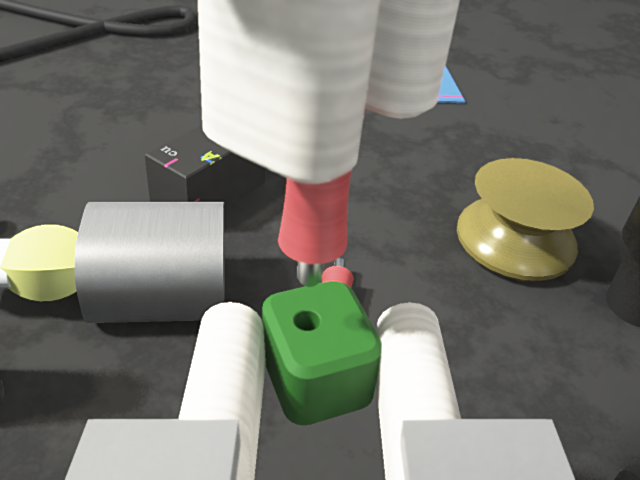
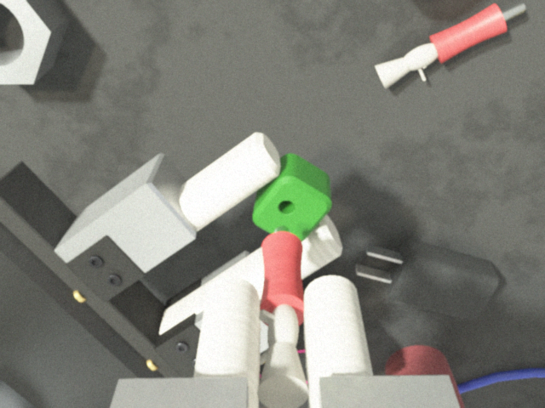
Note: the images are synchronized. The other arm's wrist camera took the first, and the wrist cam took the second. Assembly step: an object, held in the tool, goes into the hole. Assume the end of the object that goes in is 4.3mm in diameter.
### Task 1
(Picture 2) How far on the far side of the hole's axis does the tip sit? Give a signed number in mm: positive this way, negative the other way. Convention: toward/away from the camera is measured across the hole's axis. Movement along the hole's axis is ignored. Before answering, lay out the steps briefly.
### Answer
Picture 2: tip at (282, 230), hole at (286, 207)
Picture 1: tip at (309, 280), hole at (307, 320)
Let g be the gap along the axis, d the offset away from picture 2's camera, and s the offset to the right in picture 2
s ≈ -0.7 mm
In picture 2 it looks 6.4 mm out along the axis: 0.54 g + 0.84 d = 6.4
In picture 1 it looks 6.7 mm out along the axis: 0.65 g - 0.45 d + 0.6 s = 6.7
Solving: g = 11.2 mm, d = 0.4 mm
=> 0.4
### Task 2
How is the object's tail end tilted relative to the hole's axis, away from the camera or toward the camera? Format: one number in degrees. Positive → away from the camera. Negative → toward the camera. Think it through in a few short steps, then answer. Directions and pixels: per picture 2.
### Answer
If it were straight, the object would be seen about 35° from end-on
It's seen about 34° from end-on
Its tail end leans 35 - 34 = 1° toward the camera, so its tip points away from the camera
=> -1
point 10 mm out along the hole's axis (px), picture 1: (309, 282)
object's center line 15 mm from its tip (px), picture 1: (315, 210)
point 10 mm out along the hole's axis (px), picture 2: (285, 226)
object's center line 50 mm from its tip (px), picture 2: (282, 370)
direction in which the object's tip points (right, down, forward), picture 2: [0.01, -0.52, 0.85]
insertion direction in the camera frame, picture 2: [0.06, -0.53, 0.85]
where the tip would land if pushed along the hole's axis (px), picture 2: (284, 208)
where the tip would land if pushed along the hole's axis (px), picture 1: (306, 323)
